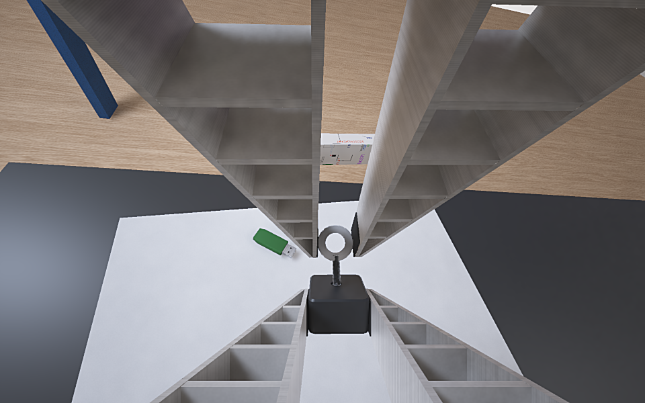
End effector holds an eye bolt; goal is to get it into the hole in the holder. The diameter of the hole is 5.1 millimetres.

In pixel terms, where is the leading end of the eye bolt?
(336, 284)

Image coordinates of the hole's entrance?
(336, 283)

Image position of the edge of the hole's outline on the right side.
(341, 283)

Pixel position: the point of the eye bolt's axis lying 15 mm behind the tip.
(335, 253)

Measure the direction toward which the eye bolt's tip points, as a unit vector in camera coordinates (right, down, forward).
[0.03, 0.99, -0.11]

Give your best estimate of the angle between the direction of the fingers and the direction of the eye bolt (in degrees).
63.9

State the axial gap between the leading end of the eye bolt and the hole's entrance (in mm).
1

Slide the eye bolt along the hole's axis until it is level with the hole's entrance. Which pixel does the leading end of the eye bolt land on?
(336, 286)

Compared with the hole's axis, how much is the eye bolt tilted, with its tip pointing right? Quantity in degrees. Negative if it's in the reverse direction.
2.7

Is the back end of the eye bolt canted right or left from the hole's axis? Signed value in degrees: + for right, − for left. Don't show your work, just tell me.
-2.7

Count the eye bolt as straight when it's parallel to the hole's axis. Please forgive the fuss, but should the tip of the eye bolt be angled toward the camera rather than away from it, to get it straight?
No

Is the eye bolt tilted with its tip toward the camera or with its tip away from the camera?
It's tilted 14.0° with its tip toward the camera.

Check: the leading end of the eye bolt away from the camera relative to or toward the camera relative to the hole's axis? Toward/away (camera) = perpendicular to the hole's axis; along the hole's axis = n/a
toward
